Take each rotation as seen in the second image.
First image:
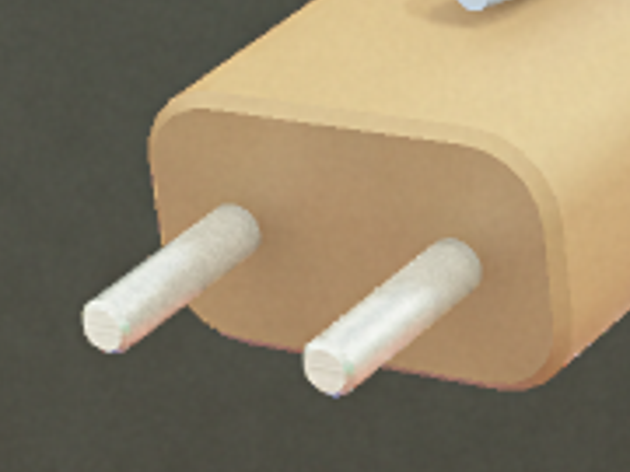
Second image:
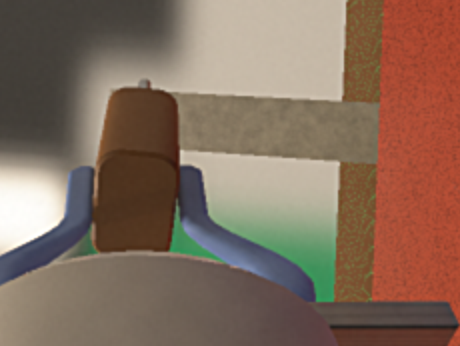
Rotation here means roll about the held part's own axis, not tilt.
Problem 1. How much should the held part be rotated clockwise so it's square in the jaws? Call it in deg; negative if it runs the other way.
-5
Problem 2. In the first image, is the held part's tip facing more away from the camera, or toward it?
Toward
